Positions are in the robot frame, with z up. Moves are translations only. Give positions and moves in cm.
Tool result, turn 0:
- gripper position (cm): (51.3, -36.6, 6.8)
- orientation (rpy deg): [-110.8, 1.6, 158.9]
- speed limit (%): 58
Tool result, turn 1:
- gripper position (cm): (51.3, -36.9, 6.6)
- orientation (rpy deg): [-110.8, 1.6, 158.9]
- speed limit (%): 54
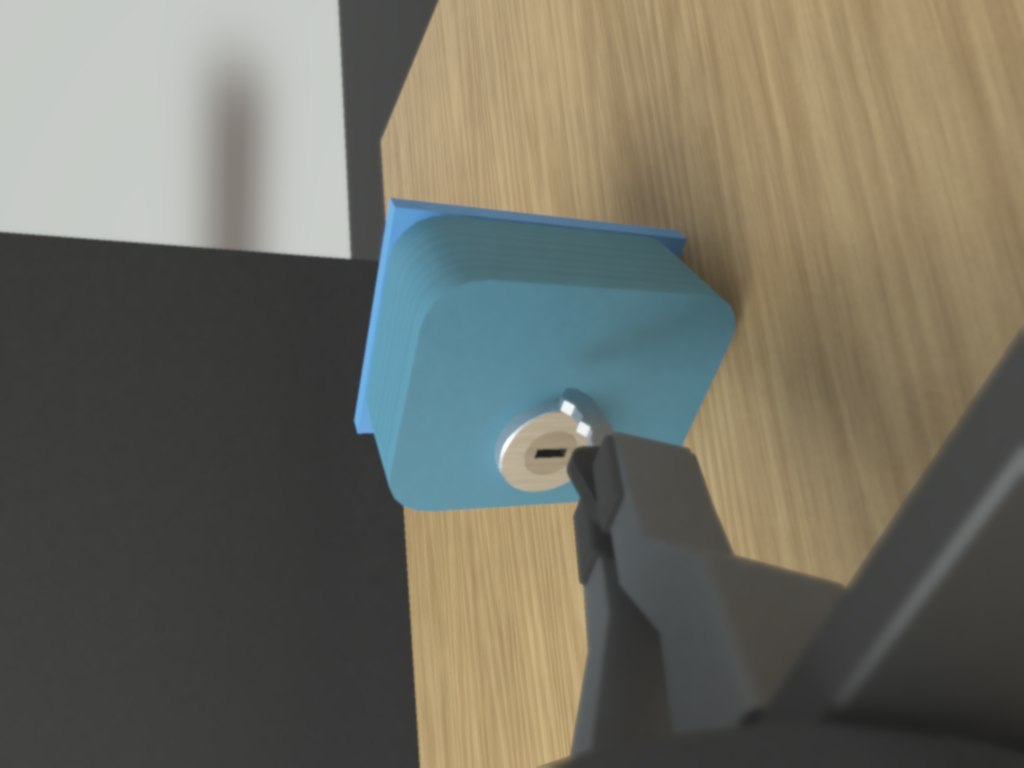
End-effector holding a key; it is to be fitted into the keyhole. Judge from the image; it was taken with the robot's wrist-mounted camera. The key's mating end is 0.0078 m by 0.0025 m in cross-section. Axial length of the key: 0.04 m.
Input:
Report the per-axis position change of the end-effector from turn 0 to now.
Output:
(0.0, -0.3, -0.2)
